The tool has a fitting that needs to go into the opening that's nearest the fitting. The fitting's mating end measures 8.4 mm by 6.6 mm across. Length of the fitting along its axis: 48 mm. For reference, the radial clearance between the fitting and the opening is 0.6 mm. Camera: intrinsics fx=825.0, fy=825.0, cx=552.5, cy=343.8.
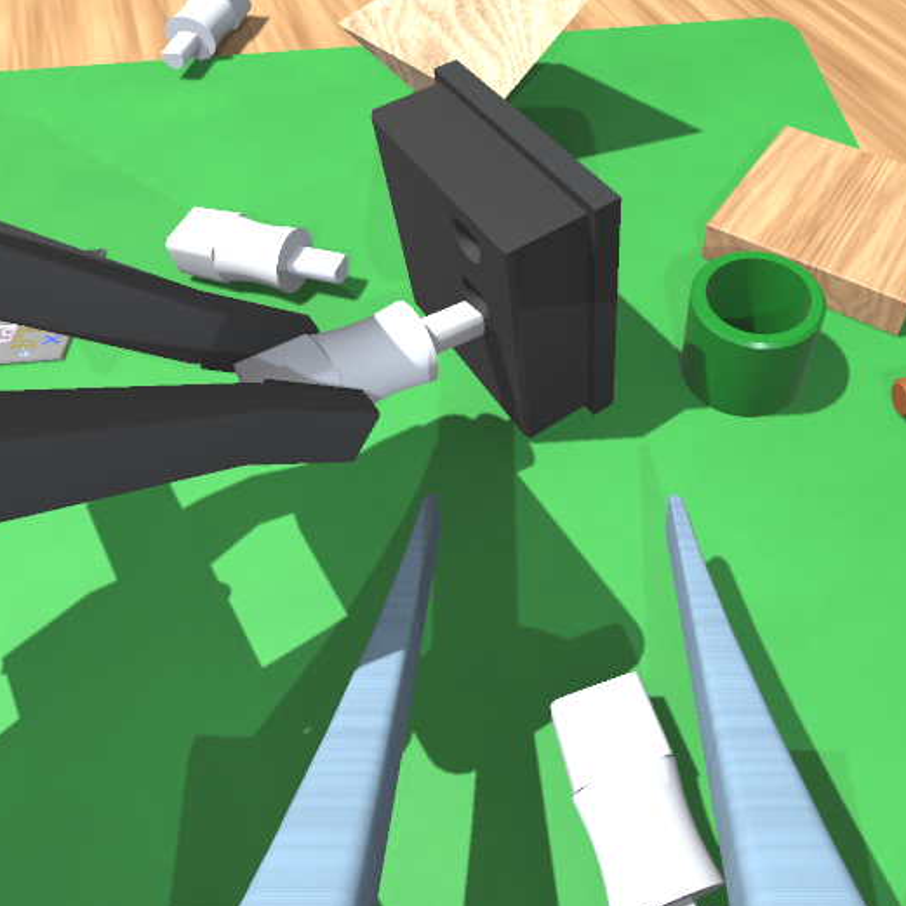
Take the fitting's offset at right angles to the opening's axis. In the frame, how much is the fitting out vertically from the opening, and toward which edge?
4 mm, toward the bottom edge
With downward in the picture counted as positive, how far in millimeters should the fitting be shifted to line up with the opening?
-4 mm
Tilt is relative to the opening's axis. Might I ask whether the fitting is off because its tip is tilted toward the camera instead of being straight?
No
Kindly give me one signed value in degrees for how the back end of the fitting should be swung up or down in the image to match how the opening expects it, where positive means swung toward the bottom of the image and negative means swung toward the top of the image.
+5°
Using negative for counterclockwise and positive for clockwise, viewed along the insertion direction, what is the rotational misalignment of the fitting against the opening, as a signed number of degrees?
-13°
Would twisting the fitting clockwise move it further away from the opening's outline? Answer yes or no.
No
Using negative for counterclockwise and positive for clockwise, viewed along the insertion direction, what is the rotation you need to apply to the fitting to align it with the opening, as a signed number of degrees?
+13°
